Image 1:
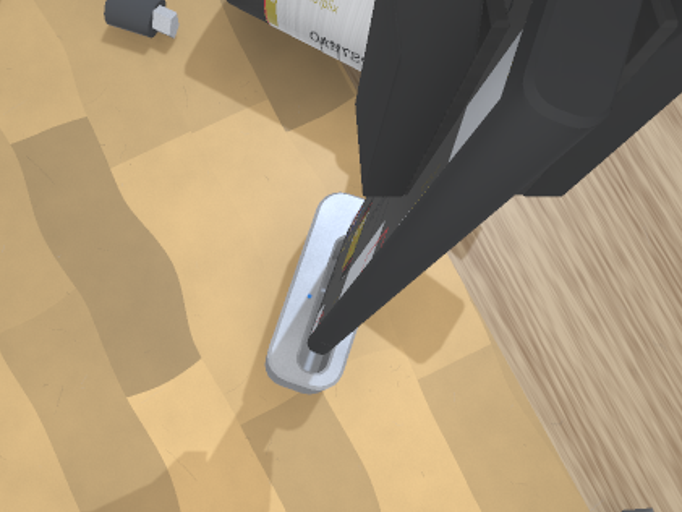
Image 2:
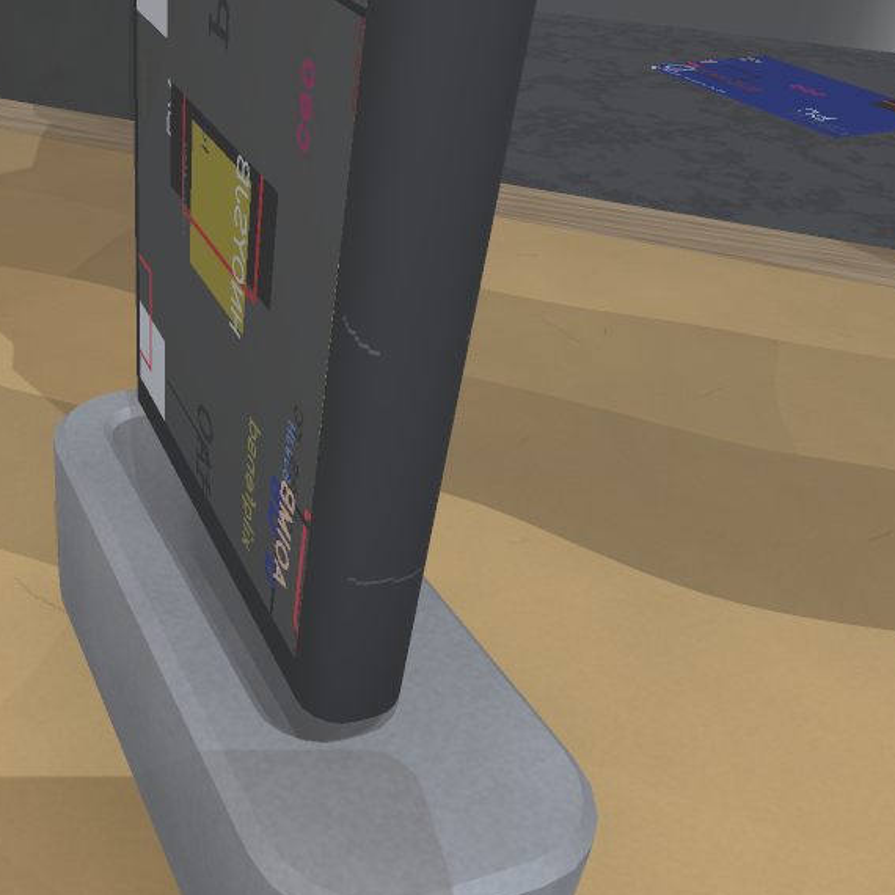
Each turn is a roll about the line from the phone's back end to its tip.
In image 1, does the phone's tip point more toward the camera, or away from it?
away
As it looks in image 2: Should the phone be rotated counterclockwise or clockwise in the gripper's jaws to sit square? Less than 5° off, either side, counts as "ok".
counterclockwise
